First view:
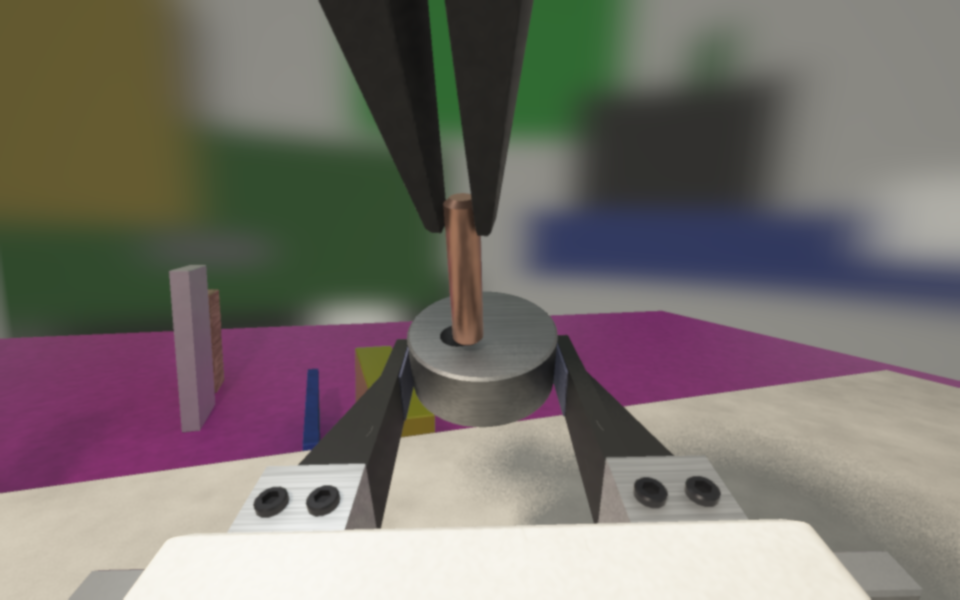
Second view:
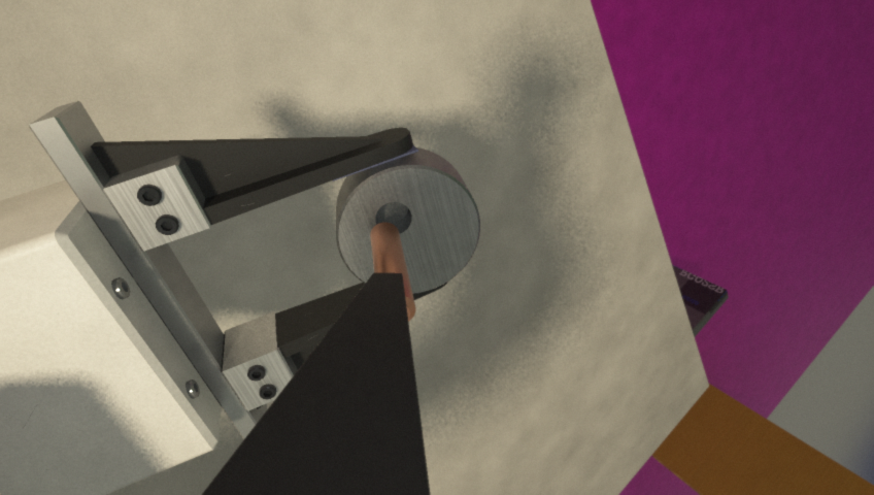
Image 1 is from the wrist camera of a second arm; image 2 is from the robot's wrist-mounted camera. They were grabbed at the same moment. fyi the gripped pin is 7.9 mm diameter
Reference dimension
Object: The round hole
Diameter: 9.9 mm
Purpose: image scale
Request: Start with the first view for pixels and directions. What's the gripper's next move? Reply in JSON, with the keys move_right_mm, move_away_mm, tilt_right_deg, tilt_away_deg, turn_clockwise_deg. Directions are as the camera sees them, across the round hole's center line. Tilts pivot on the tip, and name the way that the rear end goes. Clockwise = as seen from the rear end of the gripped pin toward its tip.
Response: {"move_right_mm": -2.5, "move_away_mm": 3.7, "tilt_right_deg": 0, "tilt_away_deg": 0, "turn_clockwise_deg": 0}
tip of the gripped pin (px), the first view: x=468, y=339
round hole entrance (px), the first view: x=458, y=335
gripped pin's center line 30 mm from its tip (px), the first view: x=463, y=230
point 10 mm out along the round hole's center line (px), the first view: x=456, y=303
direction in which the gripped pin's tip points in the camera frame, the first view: [0.02, 0.85, 0.53]
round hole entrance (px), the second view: x=393, y=218
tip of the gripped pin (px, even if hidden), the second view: x=384, y=233
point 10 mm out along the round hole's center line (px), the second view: x=397, y=235
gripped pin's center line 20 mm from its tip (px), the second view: x=390, y=271
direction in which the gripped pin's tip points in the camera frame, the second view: [-0.17, -0.49, 0.85]
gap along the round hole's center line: 1.2 mm
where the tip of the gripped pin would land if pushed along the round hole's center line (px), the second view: x=384, y=230
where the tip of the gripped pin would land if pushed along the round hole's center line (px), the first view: x=468, y=343
